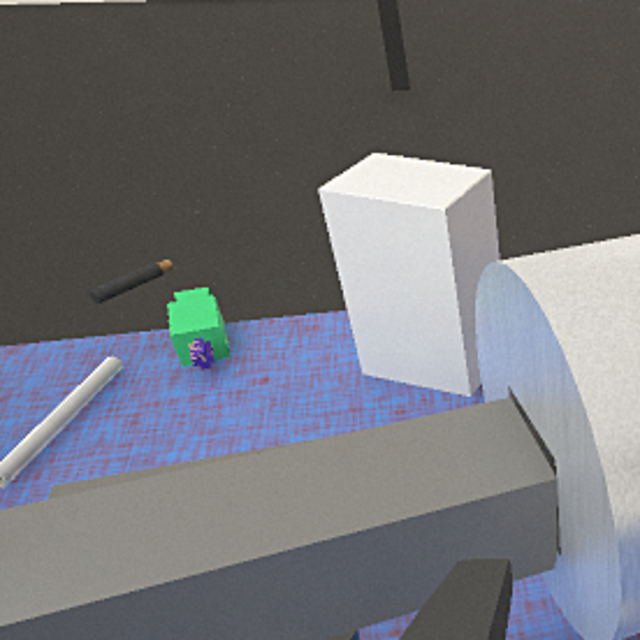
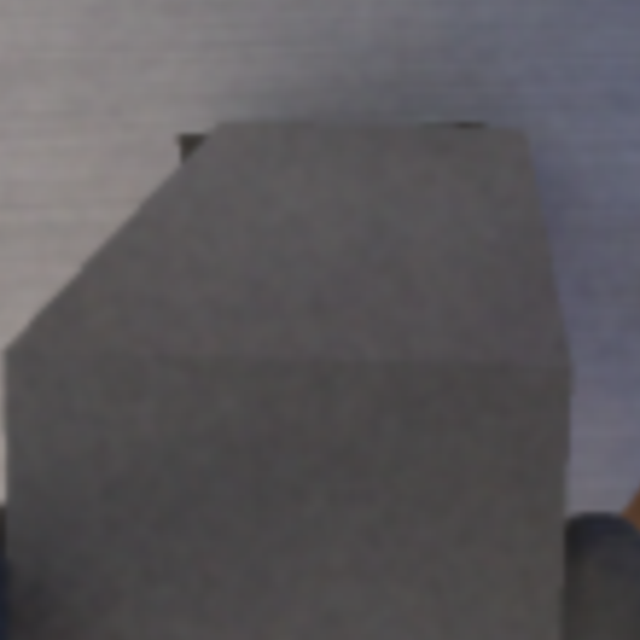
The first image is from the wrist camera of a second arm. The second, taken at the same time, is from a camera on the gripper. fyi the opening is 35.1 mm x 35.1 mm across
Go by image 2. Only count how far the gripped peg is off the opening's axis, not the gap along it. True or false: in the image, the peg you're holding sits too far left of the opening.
False

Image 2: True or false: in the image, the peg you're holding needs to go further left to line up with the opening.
True

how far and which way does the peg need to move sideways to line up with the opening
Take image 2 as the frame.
4 mm left

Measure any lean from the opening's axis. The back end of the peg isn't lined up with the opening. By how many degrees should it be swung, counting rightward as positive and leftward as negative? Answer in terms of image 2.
+2°

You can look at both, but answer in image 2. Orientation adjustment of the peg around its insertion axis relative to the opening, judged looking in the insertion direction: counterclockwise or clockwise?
counterclockwise

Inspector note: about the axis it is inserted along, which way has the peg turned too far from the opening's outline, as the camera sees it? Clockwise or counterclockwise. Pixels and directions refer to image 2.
clockwise
